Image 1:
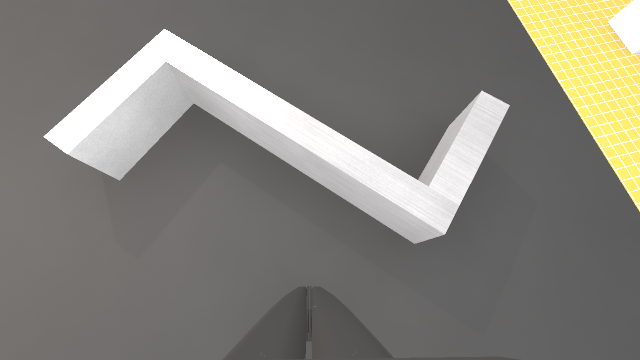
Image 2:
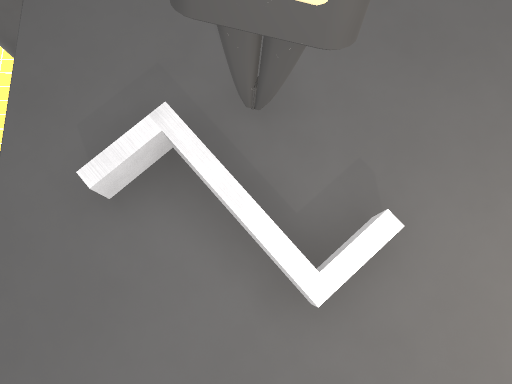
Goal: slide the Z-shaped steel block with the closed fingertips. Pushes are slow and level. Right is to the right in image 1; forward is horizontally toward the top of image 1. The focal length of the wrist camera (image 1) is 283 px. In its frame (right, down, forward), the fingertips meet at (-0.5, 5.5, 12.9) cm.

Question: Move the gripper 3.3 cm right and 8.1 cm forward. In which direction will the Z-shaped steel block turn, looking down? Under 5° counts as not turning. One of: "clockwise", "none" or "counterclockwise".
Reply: counterclockwise

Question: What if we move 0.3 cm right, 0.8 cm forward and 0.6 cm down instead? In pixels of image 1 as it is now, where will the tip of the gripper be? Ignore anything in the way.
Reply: (315, 282)

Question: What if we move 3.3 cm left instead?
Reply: (235, 300)
